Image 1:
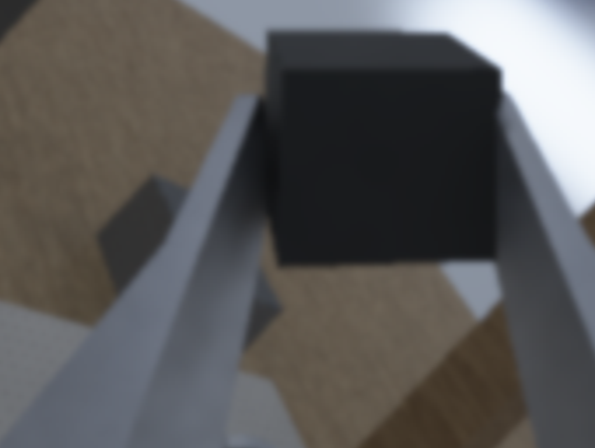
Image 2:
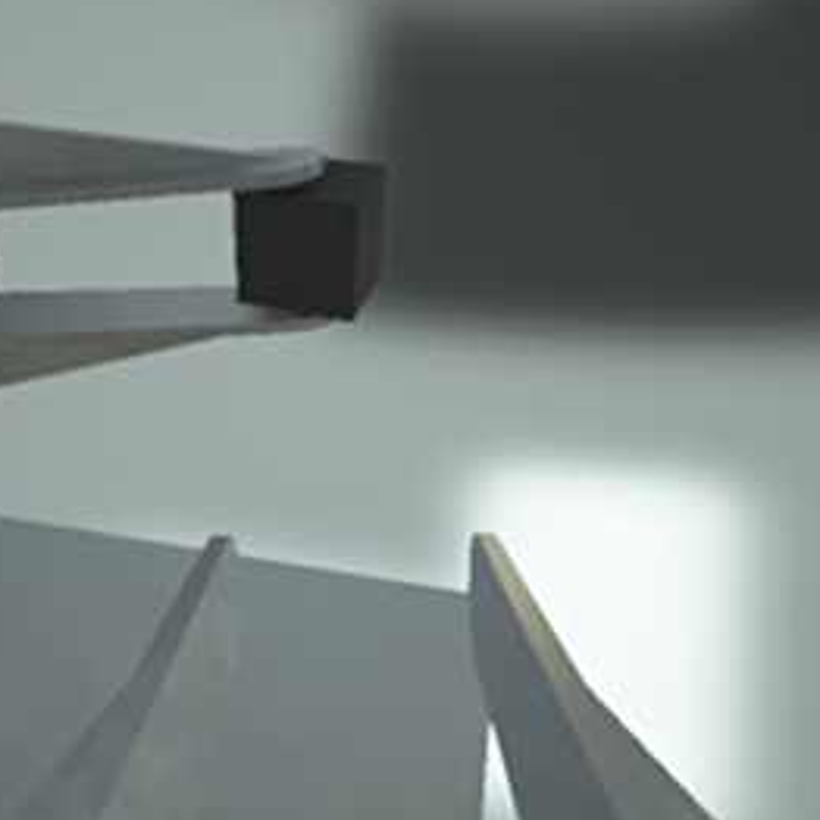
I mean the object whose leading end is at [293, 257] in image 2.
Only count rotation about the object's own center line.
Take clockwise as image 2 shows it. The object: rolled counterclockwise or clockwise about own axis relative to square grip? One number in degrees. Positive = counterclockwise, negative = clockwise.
-10

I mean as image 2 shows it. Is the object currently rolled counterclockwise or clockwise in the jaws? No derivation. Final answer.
clockwise

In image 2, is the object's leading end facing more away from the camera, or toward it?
toward

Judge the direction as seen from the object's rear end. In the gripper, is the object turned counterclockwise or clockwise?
counterclockwise

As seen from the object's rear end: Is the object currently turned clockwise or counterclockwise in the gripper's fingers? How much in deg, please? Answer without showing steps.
counterclockwise, 10°
